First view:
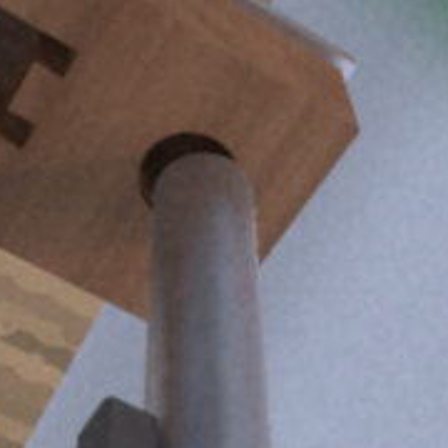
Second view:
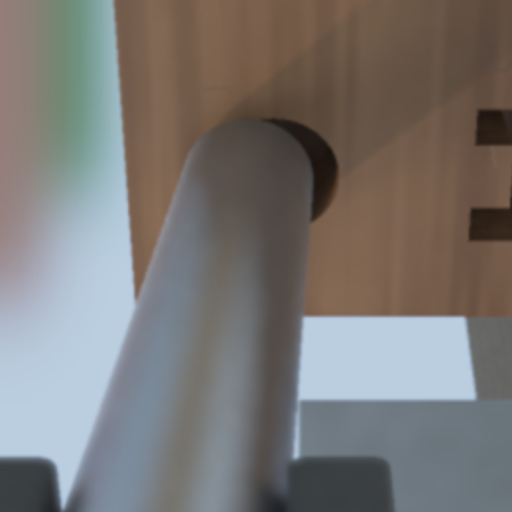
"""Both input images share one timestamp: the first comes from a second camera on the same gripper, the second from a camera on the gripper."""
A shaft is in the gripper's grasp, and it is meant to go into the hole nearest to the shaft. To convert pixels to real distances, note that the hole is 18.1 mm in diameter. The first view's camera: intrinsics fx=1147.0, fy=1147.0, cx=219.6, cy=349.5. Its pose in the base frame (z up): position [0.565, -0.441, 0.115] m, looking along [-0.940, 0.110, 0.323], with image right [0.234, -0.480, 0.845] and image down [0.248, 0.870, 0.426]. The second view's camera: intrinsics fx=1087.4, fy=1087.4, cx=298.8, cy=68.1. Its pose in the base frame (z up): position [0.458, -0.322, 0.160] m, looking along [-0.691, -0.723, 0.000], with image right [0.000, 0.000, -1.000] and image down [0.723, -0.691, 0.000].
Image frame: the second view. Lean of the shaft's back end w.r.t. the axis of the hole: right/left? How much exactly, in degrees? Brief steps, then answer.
Tip at (248, 179)
50 mm back along its center line: (202, 400)
If it were straight, that would be at (225, 435)
The difference has a component of 24.9 px left
At about 10.61 px/mm, that's 24.9 / 10.61 = 2.3 mm
Its back end leans asin(2.3 / 50) = 3° that way, so its tip points right
Final answer: Left, 3°

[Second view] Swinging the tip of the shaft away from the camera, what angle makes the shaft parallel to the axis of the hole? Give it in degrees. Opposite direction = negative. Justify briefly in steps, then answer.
Tip at (248, 179)
50 mm back along its center line: (202, 400)
If it were straight, that would be at (225, 435)
The difference has a component of 31.8 px towards the camera
At about 8.39 px/mm, that's 31.8 / 8.39 = 3.8 mm
Its back end leans asin(3.8 / 50) = 4° that way, so its tip points away from the camera
Final answer: -4

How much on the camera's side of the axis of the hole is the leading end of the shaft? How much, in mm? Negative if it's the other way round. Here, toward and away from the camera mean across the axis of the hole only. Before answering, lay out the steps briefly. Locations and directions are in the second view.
The second view: tip at (248, 179), hole at (274, 177)
The first view: tip at (203, 197), hole at (188, 179)
Let g be the gap along the axis, d the offset away from the second view's camera, and s the offset to the right in the second view
s ≈ -3.6 mm
In the second view it looks 0.5 mm out along the axis: 0.48 g + 0.88 d + 0.02 s = 0.5
In the first view it looks 3.2 mm out along the axis: 0.44 g - 0.73 d - 0.53 s = 3.2
Solving: g = 2.1 mm, d = -0.5 mm
Final answer: 0.5

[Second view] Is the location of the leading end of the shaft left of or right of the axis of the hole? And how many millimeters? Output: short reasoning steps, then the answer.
Tip at (248, 179), hole at (274, 177)
Gap along the axis ≈ 2.0 mm
Pushed straight in, it lands at (249, 172)
Its miss has a component of 25.7 px left
Scale that way ≈ 7.19 px/mm
Offset = 25.7 / 7.19 = 3.6 mm
Final answer: Left, 3.6 mm

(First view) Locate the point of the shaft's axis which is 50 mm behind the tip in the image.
(206, 383)

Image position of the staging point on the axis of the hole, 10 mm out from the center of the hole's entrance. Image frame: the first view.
(188, 205)

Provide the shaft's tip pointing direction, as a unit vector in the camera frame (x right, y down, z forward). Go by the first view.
[-0.02, -0.64, 0.77]

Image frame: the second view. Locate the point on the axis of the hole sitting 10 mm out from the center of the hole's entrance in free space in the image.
(272, 214)

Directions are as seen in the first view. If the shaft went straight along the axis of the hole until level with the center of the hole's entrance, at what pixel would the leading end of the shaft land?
(203, 191)

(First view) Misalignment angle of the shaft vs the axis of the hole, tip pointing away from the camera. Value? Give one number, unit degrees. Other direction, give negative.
-5

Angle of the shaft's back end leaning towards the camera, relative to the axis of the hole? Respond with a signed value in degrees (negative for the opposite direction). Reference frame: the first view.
-5
